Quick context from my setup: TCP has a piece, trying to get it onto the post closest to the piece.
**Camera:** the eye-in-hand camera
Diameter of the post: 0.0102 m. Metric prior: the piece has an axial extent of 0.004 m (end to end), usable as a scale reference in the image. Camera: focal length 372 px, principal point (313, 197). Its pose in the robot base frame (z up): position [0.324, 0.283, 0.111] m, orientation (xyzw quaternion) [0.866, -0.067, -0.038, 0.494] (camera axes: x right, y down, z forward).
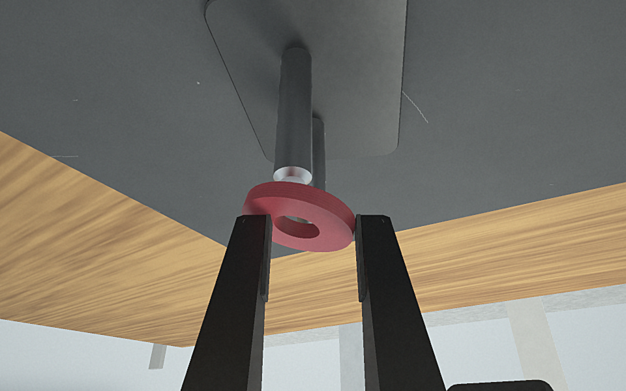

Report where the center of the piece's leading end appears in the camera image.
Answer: (300, 212)
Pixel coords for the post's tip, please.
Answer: (292, 183)
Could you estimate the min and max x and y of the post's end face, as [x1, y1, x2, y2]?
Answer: [279, 176, 305, 189]
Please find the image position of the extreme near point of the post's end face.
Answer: (292, 176)
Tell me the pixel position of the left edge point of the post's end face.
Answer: (279, 182)
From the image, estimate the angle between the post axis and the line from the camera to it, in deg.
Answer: 57°
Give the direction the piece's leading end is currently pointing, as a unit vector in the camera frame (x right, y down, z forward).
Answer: [0.22, -0.84, 0.50]
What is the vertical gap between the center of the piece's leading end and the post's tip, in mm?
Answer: 9.2 mm
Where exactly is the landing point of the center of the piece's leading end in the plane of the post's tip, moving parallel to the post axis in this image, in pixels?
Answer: (301, 181)
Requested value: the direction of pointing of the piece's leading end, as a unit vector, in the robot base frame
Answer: [0.22, -0.03, -0.98]
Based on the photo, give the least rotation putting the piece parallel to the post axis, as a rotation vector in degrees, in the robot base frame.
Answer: [2, 13, 0]
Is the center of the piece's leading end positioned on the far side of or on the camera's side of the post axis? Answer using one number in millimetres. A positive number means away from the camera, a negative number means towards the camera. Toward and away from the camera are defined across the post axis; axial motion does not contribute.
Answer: -1.2
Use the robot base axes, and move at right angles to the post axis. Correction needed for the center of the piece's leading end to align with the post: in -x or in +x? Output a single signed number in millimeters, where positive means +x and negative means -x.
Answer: -2.5
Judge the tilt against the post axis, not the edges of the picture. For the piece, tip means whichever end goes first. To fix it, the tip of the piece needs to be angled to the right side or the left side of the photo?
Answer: It needs to be angled to the left side.
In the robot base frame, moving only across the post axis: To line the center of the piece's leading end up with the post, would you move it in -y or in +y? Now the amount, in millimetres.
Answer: -y, 0.7 mm
